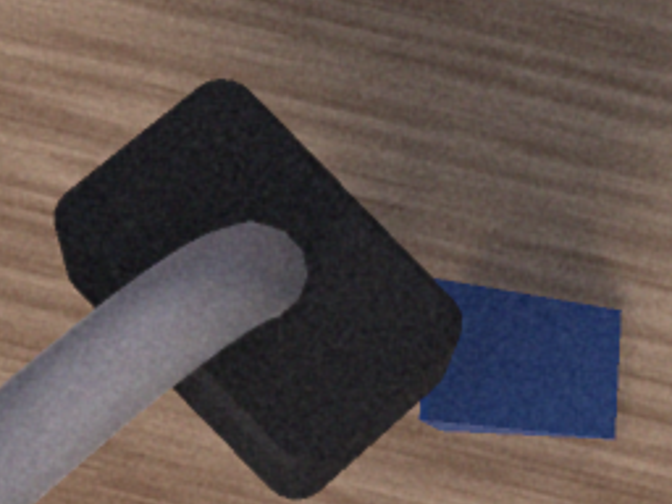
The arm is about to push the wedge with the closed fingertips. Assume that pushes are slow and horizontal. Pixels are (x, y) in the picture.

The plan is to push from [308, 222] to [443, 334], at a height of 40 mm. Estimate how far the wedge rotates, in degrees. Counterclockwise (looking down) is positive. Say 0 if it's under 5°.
0
